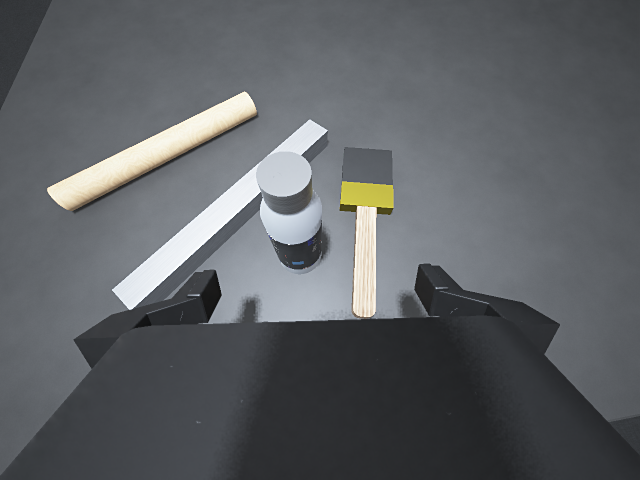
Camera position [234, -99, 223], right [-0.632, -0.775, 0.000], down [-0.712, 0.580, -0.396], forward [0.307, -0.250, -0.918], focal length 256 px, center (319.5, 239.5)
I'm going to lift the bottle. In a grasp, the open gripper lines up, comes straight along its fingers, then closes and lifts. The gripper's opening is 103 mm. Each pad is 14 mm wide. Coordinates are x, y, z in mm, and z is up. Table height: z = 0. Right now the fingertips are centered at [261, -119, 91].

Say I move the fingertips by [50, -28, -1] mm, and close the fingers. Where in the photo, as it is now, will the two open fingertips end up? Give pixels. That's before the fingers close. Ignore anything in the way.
[217, 192] and [385, 188]

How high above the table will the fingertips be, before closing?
90 mm

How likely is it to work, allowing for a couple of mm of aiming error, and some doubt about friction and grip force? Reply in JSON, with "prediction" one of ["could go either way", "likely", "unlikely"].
{"prediction": "likely"}

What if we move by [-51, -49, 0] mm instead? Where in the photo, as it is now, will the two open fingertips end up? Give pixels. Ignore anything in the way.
[354, 299] and [555, 293]

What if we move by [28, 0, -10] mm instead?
[200, 249] and [374, 245]

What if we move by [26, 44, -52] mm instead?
[171, 311] and [319, 307]

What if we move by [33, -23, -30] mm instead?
[239, 236] and [388, 232]
